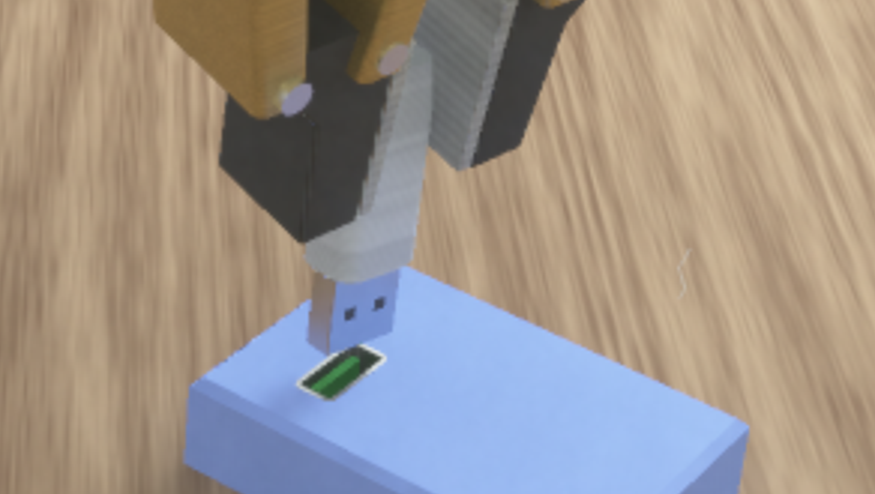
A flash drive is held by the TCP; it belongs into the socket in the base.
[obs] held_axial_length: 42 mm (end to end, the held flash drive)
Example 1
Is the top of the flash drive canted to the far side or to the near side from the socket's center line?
far side
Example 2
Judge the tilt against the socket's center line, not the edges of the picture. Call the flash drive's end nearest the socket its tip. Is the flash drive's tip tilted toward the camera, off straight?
Yes.
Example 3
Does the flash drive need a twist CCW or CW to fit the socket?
It needs a 13.4° twist CCW.
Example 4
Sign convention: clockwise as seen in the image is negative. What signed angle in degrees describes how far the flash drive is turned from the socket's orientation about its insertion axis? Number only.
-13.4
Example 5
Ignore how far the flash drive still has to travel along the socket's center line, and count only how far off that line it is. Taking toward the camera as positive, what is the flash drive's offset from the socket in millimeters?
-1 mm
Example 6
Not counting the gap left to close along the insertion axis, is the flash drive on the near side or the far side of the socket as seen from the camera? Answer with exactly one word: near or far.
far
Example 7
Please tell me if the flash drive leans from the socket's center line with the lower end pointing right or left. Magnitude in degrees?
left, 1.4 deg
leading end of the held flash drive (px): (349,337)
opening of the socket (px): (341,371)
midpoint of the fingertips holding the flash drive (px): (372,153)
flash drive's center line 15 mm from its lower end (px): (361,240)
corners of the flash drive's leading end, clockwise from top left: (304,342), (371,318), (393,333), (326,357)
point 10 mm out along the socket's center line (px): (347,310)
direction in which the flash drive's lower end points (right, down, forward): [-0.09, 0.90, 0.42]
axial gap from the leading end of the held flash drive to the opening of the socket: 5 mm
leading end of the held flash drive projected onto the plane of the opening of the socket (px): (346,366)
